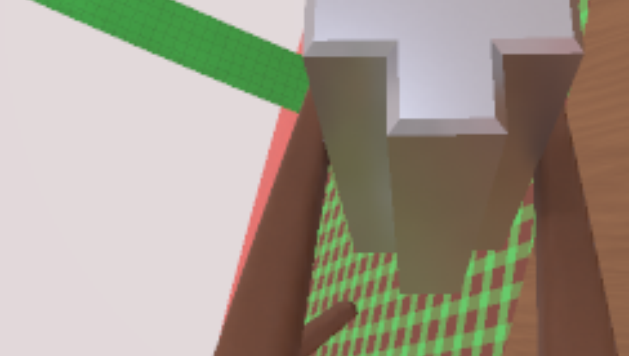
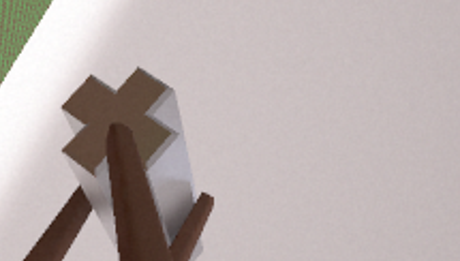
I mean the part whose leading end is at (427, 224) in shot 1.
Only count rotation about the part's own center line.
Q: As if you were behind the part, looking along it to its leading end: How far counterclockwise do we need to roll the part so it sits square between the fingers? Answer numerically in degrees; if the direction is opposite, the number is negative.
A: -5.2
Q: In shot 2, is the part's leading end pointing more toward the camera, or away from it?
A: Toward
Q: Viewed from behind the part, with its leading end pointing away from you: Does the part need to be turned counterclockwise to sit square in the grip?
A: No
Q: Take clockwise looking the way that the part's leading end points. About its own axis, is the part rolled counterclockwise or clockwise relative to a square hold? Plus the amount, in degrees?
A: 5.2° counterclockwise
